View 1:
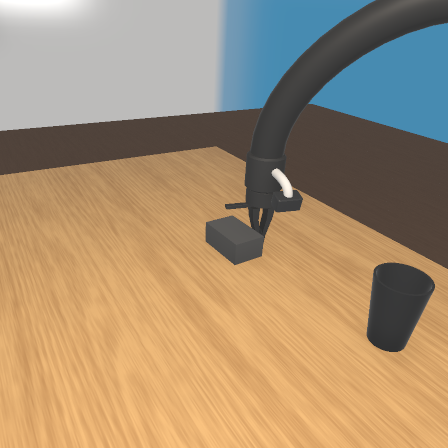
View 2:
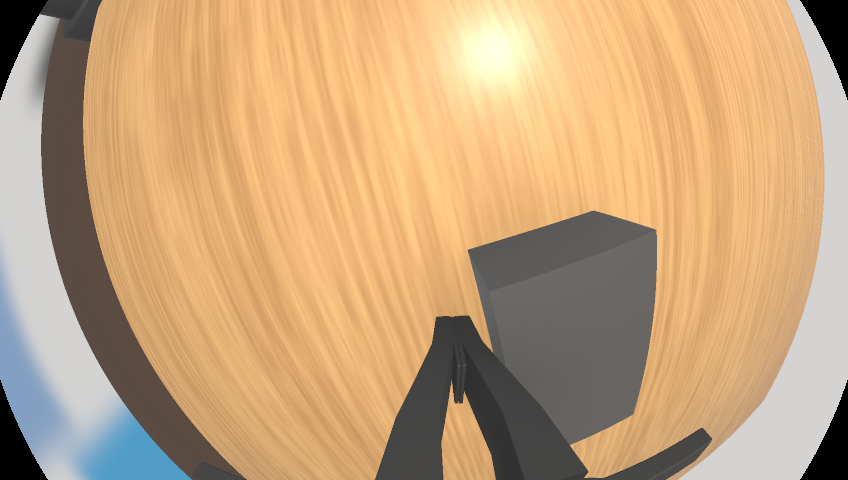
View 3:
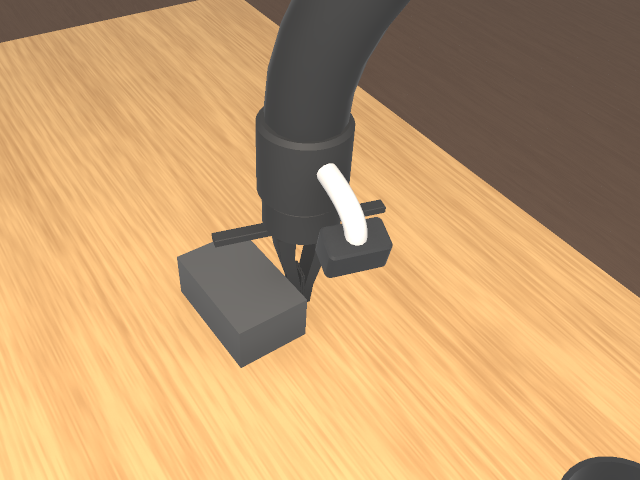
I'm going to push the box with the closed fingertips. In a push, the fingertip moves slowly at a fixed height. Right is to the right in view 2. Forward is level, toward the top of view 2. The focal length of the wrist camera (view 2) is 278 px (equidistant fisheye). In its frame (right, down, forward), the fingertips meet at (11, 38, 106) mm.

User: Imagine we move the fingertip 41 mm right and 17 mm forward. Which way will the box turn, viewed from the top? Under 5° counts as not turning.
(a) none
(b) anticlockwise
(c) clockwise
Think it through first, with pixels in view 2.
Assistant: The push goes from (452, 334) to (553, 292).
In view 2, it goes mostly right.
The center of mass is at (567, 346). Projected to the push's height, it's at (554, 330).
The push's line passes above the center of mass.
Pushing right, above the center of mass, turns it clockwise.
Answer: c

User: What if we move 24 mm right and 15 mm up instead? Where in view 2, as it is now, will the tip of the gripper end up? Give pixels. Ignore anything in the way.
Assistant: (519, 353)

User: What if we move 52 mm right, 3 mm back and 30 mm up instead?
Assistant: (600, 373)
